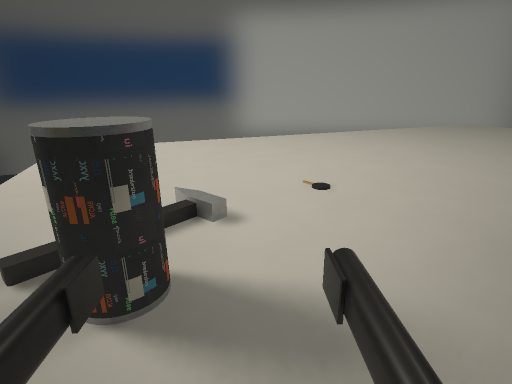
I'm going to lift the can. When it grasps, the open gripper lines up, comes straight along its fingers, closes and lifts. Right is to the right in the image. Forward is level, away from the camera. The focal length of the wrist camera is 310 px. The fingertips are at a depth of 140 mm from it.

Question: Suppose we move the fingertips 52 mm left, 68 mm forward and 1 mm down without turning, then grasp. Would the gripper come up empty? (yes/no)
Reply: yes
